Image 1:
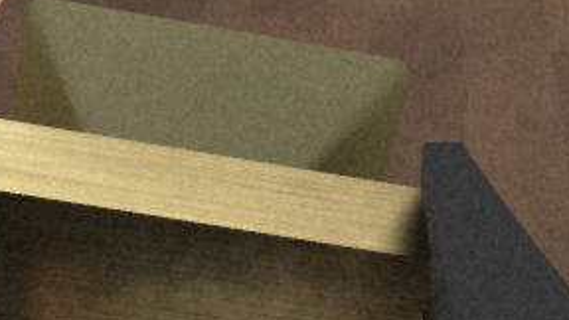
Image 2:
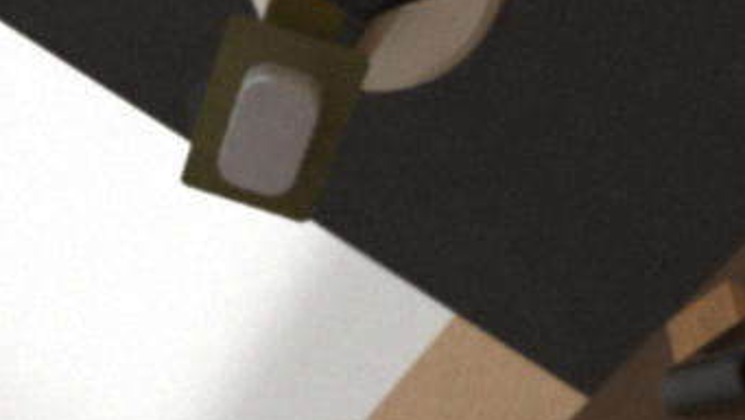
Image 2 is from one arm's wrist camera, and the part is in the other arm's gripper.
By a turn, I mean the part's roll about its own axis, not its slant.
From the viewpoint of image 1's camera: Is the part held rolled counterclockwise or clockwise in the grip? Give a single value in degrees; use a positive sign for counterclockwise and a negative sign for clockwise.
-12
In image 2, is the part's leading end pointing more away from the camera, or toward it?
toward
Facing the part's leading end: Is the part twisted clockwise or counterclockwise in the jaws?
counterclockwise
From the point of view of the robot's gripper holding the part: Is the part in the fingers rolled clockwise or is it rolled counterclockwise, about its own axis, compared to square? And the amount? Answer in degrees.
12° clockwise
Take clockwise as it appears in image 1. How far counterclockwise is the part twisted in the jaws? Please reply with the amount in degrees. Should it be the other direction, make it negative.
-12
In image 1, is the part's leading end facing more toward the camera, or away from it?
away
